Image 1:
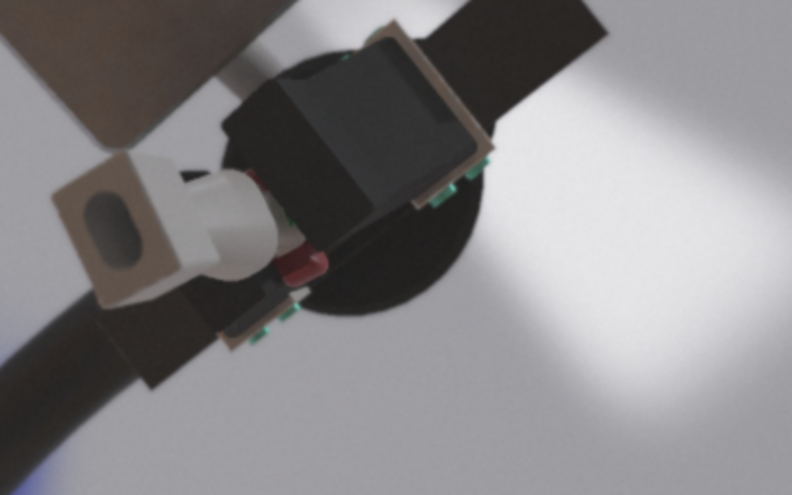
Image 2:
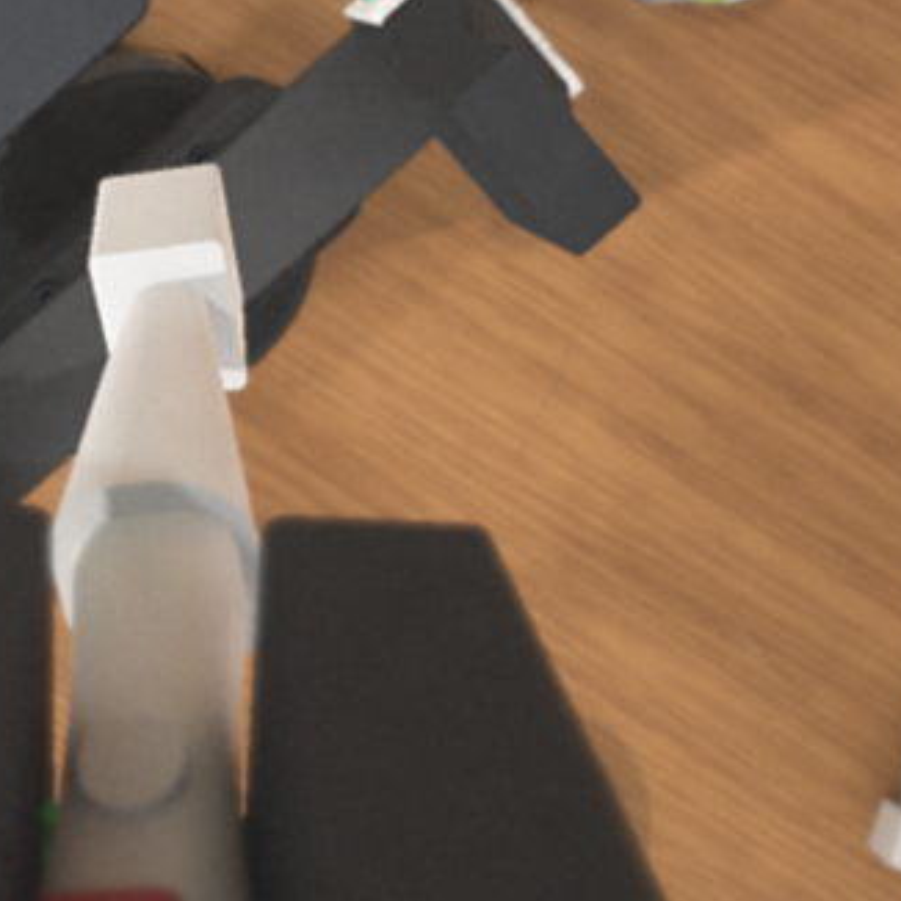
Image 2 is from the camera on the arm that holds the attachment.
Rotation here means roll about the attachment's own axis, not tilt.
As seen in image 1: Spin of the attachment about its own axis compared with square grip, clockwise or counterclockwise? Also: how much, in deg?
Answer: Clockwise, 11°
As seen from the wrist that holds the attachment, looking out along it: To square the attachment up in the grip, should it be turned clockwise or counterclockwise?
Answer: Clockwise
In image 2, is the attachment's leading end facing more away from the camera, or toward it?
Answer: Away
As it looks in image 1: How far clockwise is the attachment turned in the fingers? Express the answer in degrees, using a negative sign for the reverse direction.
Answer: 11
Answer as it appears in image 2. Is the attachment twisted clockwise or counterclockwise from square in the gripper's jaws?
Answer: Counterclockwise
